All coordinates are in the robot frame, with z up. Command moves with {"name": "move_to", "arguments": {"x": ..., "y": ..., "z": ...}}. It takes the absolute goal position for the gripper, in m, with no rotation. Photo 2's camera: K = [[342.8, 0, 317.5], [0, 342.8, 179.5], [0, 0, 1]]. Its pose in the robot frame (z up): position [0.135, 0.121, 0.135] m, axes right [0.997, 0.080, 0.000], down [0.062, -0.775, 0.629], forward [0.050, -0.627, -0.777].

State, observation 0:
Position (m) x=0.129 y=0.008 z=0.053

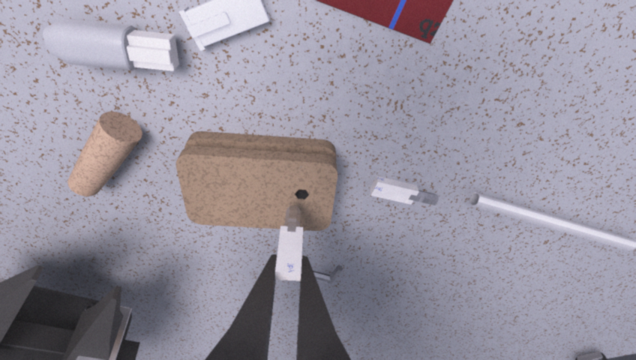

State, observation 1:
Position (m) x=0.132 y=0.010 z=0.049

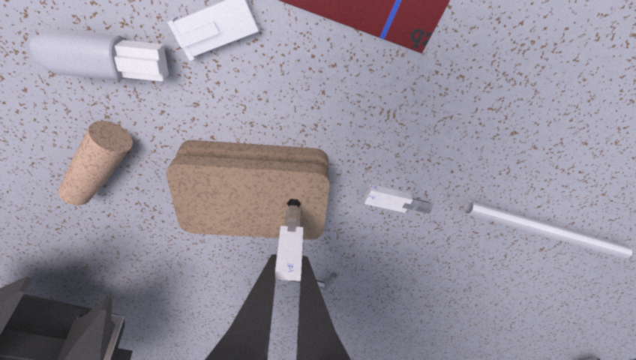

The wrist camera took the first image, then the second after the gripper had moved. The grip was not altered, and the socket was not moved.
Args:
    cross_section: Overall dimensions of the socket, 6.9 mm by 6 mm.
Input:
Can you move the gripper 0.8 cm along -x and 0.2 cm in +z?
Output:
{"name": "move_to", "arguments": {"x": 0.124, "y": 0.010, "z": 0.051}}
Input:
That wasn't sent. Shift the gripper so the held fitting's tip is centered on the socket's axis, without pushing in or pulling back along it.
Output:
{"name": "move_to", "arguments": {"x": 0.132, "y": 0.010, "z": 0.049}}
